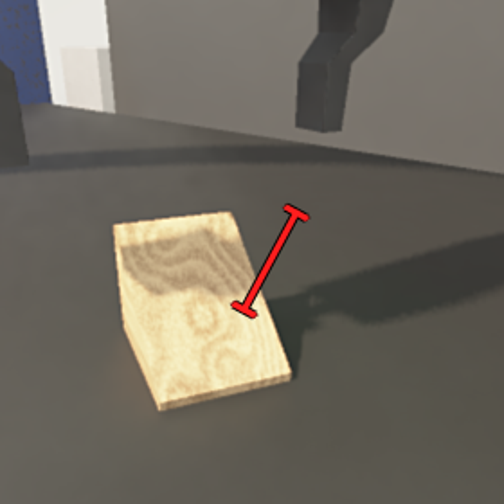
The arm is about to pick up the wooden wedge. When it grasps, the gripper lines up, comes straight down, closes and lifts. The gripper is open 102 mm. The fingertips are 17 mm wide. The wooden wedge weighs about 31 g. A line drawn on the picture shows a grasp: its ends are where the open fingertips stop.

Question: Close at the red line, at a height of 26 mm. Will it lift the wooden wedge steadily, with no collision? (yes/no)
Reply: no
